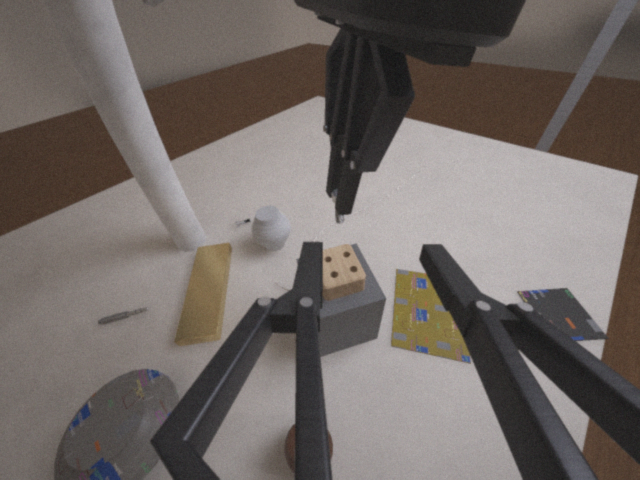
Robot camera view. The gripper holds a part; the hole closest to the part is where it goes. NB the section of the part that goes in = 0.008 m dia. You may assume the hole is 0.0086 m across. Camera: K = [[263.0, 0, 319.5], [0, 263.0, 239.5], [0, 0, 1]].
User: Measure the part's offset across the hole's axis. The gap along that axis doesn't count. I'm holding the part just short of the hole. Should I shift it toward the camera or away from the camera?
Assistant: I should shift it toward the camera.
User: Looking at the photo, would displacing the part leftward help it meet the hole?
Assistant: Yes
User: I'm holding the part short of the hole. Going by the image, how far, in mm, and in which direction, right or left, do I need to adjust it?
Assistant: 6.4 mm, left
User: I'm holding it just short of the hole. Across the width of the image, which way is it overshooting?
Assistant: To the right.
